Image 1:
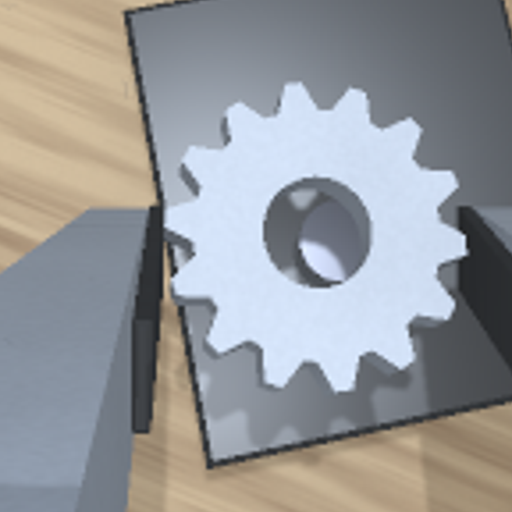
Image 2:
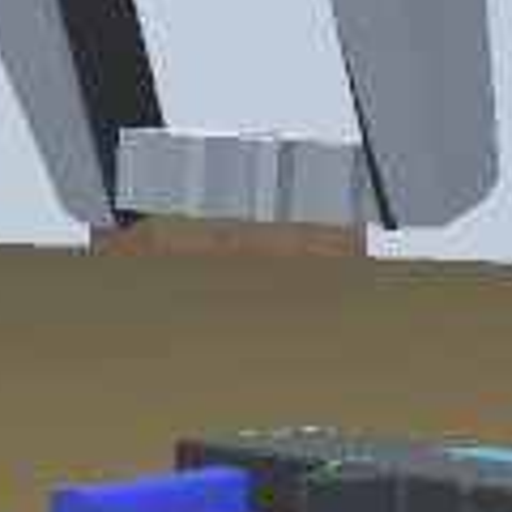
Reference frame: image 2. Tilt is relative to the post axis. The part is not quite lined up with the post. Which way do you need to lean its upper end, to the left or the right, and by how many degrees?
To the left, 5°
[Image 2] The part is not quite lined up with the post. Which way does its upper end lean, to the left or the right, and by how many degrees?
To the right, 5°
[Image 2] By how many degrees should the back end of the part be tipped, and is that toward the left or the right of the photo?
5°, toward the left.
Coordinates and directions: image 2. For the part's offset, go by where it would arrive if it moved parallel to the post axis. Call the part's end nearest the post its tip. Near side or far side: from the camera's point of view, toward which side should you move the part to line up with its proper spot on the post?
Near side
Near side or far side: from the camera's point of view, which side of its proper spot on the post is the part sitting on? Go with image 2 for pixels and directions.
Far side
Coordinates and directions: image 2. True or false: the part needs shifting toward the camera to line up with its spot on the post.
True
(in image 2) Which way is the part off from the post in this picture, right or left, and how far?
Left, 6 mm
